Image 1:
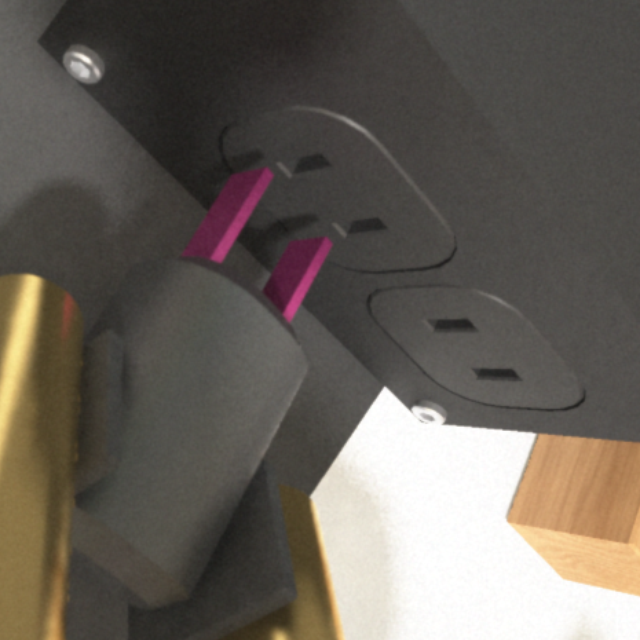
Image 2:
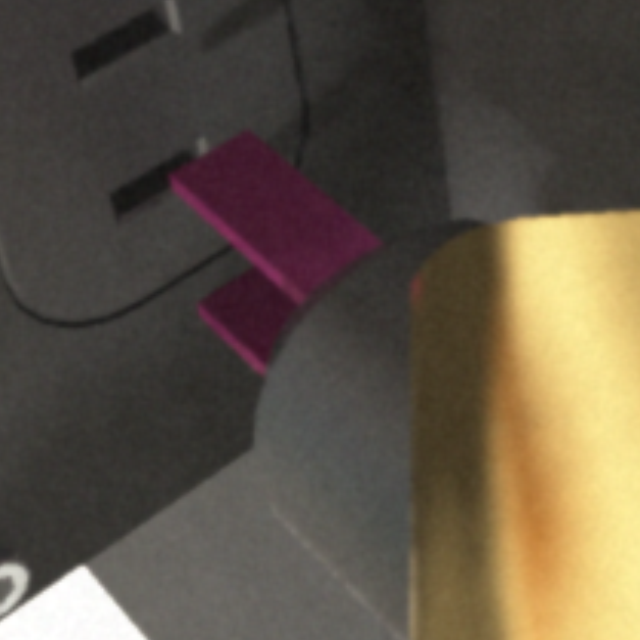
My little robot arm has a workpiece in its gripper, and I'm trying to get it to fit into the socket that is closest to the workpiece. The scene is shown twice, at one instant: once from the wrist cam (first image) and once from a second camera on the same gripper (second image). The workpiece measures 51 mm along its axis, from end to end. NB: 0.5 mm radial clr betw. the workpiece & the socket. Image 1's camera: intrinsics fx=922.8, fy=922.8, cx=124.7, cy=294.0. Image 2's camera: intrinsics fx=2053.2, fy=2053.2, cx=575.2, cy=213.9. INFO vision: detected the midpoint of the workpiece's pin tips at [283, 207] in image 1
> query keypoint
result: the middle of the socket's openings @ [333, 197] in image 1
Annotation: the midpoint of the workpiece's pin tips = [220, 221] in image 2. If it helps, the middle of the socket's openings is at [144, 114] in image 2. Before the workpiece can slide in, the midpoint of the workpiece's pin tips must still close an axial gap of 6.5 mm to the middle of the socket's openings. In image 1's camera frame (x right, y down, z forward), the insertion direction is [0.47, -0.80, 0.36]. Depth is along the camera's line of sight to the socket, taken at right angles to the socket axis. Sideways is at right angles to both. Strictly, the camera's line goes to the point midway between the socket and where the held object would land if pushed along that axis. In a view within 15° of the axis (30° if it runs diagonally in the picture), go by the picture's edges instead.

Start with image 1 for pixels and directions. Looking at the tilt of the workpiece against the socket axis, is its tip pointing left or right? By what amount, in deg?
right, 2°
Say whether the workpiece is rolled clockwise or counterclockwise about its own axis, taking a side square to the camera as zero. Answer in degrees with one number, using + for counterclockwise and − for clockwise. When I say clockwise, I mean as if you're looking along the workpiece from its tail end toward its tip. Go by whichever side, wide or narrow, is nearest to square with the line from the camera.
-33
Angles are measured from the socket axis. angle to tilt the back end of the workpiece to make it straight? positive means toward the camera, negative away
-2°
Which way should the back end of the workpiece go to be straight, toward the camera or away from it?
Away from the camera, by 2°.
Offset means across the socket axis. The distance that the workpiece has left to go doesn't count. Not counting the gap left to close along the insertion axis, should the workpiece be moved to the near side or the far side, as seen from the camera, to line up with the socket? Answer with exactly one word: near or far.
far
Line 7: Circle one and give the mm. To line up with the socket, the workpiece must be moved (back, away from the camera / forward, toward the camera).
Back, away from the camera, 3.2 mm
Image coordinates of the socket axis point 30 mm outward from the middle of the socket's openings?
[235, 390]
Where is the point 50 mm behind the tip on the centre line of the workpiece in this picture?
[78, 558]
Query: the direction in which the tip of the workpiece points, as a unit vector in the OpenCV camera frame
[0.50, -0.77, 0.39]
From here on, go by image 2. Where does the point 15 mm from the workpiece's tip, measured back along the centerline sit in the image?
[357, 345]
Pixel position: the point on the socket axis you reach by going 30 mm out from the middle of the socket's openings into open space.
[429, 348]
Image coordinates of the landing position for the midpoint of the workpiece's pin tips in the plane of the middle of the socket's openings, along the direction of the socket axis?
[165, 175]
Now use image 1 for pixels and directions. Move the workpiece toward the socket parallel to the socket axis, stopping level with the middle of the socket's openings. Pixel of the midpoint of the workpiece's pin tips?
[304, 168]
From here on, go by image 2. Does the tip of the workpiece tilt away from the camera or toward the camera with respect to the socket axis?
toward
